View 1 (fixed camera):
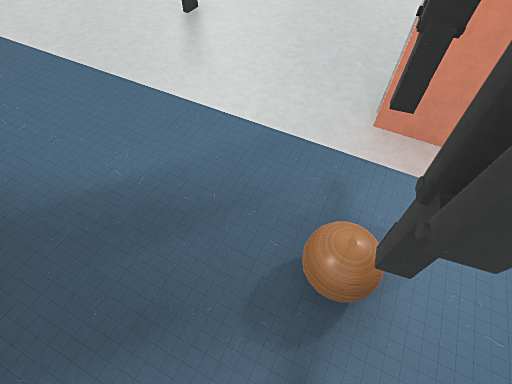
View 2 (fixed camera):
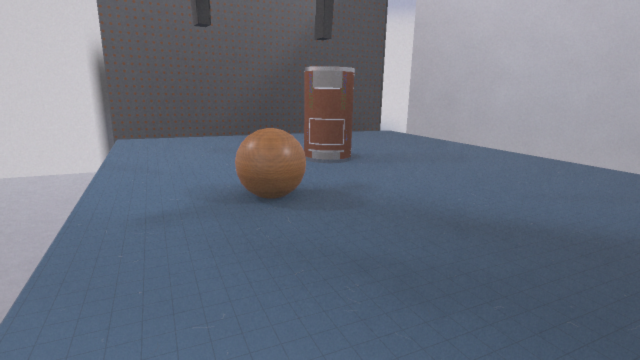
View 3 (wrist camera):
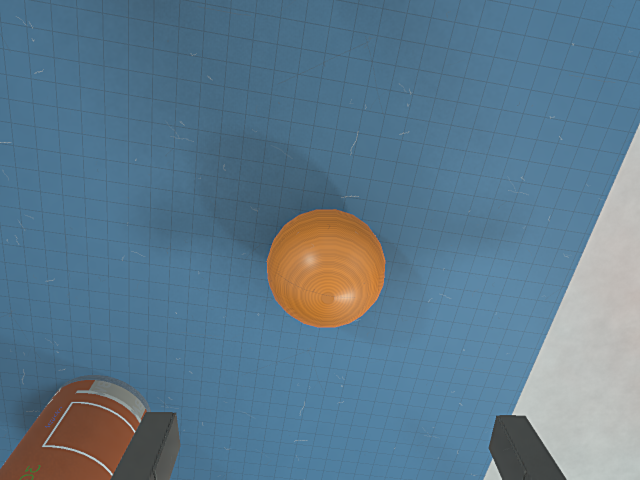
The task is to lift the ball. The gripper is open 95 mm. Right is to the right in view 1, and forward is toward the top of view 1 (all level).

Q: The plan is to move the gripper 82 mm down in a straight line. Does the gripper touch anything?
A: No
